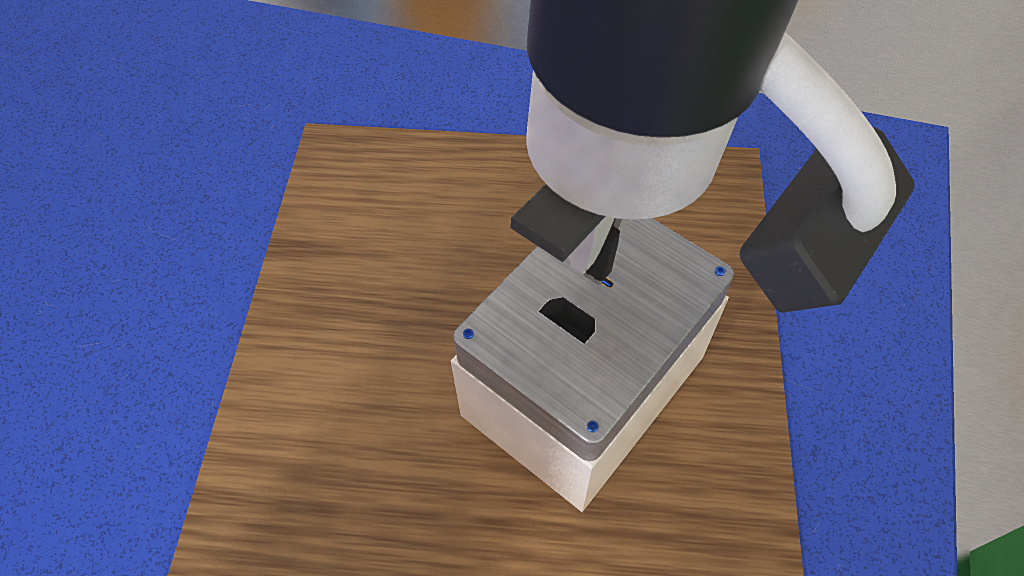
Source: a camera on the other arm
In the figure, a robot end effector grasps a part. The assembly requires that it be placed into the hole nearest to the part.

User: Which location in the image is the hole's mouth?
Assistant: [603, 280]
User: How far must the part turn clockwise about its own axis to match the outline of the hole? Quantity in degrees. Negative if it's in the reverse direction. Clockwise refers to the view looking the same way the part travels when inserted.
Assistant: 2
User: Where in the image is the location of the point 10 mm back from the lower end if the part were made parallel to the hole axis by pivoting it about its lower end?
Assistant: [594, 264]
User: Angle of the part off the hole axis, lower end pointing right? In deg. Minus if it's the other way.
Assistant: -2
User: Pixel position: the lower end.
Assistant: [592, 278]
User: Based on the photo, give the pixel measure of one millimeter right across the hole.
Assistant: 2.5
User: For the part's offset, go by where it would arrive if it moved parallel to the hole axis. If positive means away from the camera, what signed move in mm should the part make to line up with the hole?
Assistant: +4 mm
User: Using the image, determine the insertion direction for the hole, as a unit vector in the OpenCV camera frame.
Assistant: [0.01, 0.52, 0.85]
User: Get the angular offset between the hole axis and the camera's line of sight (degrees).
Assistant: 33
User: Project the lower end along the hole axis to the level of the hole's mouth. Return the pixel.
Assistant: [591, 287]
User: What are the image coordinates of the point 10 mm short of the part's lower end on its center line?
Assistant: [595, 264]
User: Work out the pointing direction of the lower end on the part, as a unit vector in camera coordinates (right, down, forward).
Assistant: [-0.03, 0.54, 0.84]
